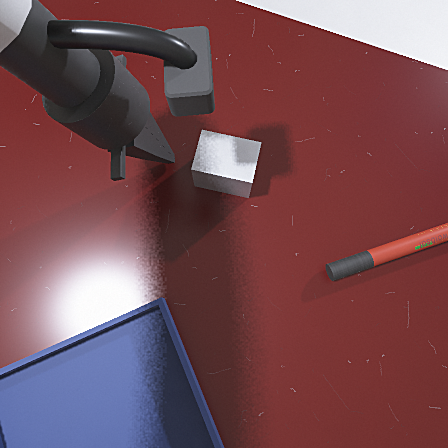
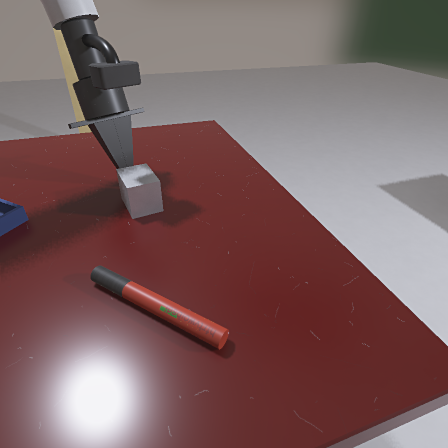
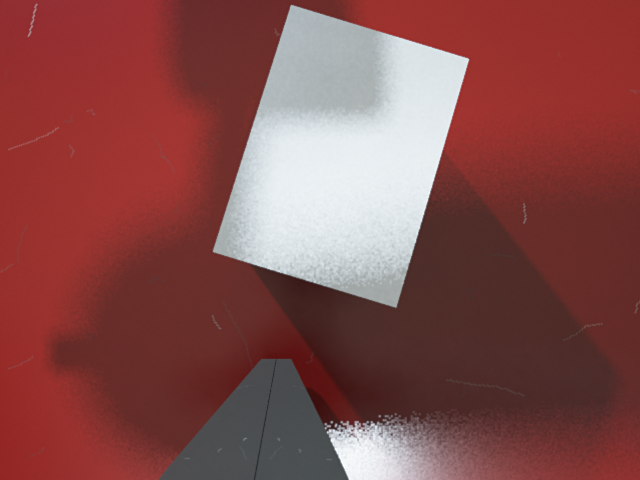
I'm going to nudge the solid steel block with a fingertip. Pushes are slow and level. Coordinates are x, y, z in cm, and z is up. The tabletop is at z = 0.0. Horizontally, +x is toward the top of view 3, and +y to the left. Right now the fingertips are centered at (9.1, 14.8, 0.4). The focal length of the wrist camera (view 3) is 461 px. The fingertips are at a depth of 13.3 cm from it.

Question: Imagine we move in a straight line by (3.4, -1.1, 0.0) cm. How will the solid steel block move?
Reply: It slides along with almost no turn.

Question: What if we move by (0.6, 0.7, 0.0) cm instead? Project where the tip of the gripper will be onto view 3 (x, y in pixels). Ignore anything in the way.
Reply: (253, 347)

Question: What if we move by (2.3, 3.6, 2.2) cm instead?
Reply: (120, 292)
